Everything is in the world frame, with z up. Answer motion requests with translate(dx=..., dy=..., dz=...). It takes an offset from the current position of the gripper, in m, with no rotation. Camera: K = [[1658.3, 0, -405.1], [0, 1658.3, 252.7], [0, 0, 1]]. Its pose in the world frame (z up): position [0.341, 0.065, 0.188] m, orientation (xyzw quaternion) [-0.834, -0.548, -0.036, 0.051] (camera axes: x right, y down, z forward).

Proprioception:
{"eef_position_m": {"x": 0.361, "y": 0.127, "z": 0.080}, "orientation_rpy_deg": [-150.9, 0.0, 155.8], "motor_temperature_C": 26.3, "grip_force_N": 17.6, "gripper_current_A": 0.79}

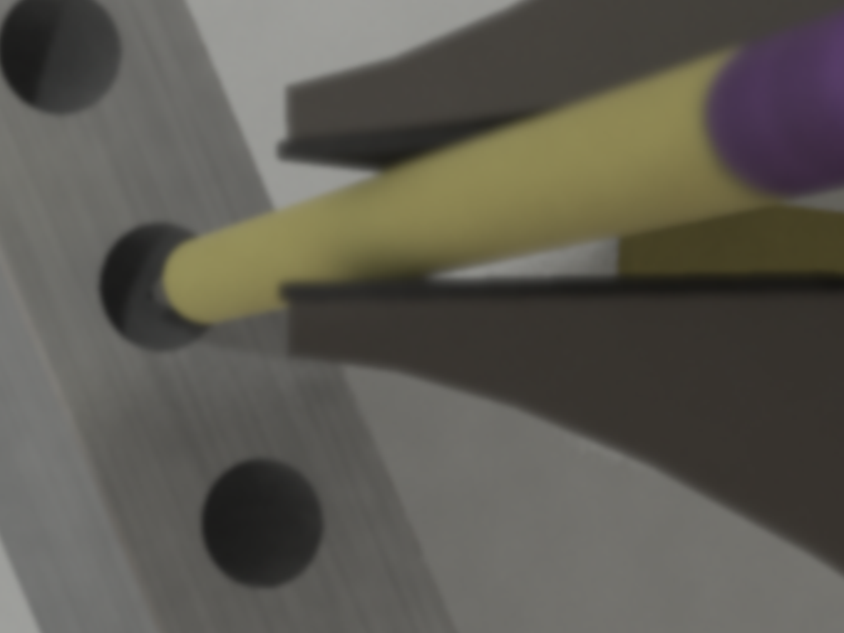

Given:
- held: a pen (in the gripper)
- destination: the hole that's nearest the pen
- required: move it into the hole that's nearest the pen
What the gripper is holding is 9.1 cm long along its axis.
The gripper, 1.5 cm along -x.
translate(dx=-0.015, dy=0.000, dz=0.000)
